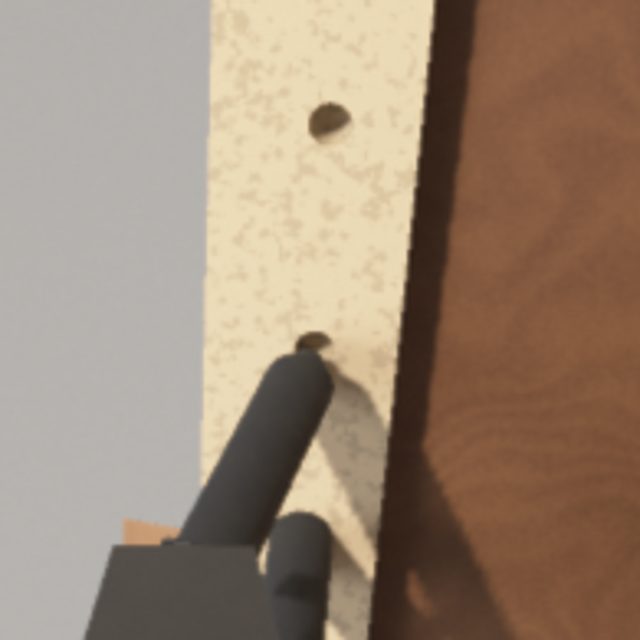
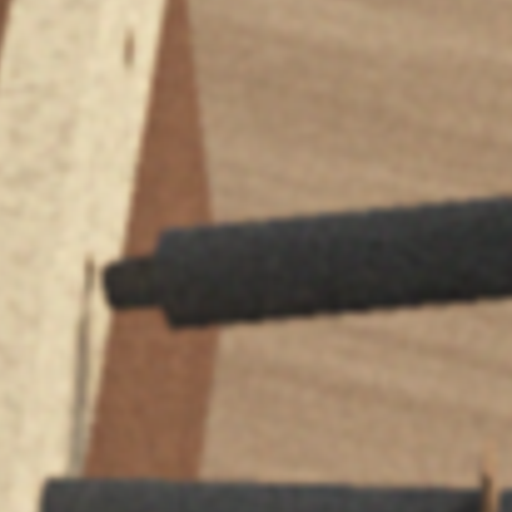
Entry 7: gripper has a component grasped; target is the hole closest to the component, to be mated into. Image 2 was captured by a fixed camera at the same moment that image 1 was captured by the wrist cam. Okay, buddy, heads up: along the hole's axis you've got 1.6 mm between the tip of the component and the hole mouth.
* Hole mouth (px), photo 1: (314, 349)
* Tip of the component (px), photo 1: (309, 363)
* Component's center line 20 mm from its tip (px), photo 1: (264, 454)
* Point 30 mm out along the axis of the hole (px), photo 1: (297, 490)
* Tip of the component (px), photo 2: (106, 286)
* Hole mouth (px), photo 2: (89, 280)
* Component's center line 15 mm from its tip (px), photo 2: (292, 268)
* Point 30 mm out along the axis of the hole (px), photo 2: (474, 287)
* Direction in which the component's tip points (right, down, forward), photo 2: [-0.95, 0.10, 0.29]
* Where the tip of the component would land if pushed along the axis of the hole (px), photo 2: (86, 285)
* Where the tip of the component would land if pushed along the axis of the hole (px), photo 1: (310, 357)
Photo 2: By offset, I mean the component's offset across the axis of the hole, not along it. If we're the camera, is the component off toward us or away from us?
toward us
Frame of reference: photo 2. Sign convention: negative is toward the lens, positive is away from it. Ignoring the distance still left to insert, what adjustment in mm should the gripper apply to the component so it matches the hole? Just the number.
1.0
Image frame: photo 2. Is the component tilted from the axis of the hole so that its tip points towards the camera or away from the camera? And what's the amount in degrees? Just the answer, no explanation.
Away, 8°
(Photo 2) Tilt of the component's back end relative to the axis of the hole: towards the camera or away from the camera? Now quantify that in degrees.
Towards, 8°
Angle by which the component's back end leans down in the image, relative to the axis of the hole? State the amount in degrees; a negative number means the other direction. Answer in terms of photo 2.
-6
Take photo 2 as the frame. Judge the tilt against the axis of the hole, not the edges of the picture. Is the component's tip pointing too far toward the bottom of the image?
Yes
